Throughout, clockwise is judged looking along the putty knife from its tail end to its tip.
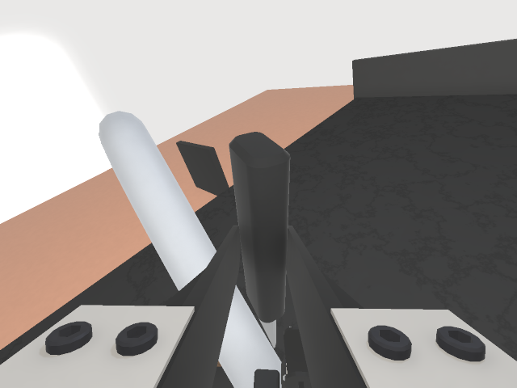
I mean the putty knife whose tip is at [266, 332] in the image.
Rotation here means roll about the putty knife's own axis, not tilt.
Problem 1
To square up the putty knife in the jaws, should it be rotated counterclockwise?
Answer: no
